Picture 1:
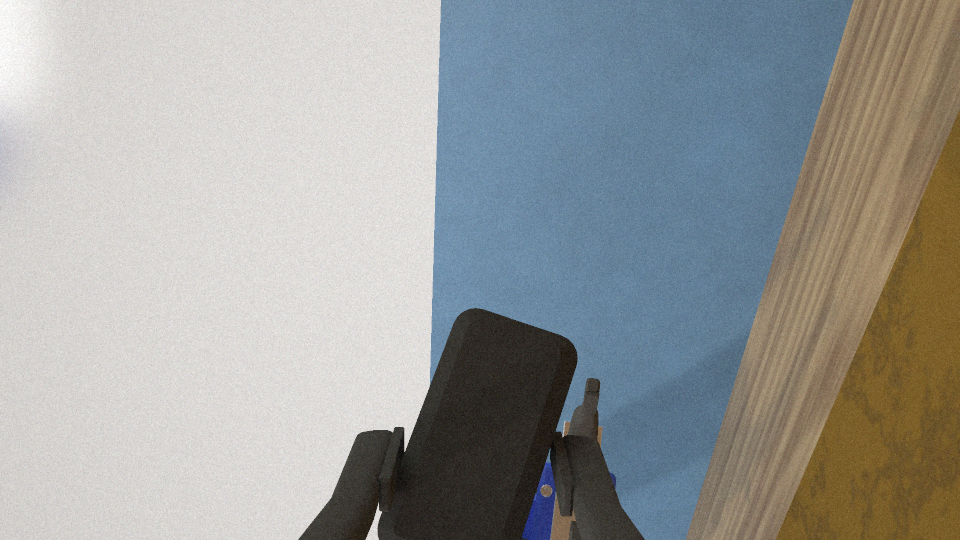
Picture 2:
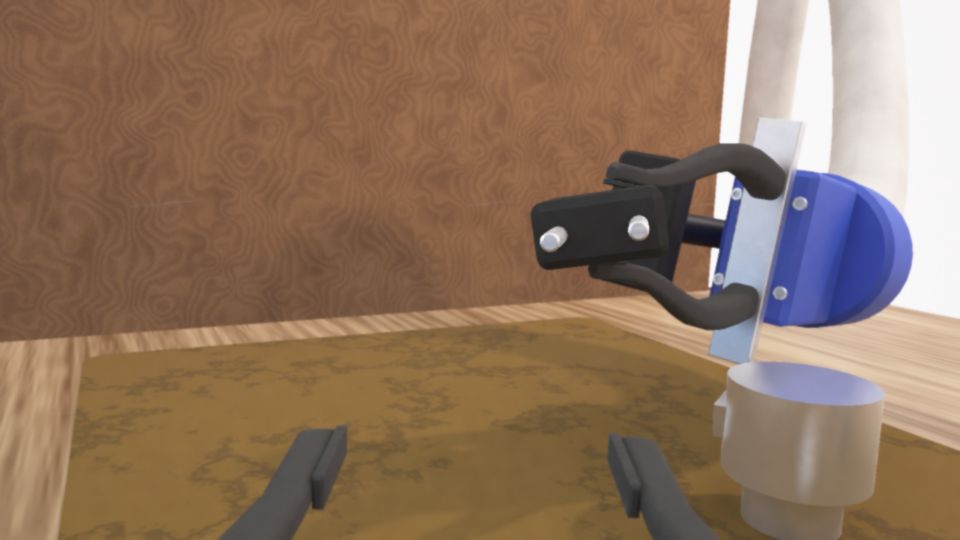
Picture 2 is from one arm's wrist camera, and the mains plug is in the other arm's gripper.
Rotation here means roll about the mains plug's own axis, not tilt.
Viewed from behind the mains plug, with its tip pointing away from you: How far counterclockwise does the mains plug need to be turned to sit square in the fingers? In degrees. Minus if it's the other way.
18
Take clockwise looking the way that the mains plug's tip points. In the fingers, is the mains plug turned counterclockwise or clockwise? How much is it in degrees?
18° clockwise
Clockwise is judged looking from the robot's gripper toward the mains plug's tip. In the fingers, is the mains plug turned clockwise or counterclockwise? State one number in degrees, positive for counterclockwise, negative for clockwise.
-18
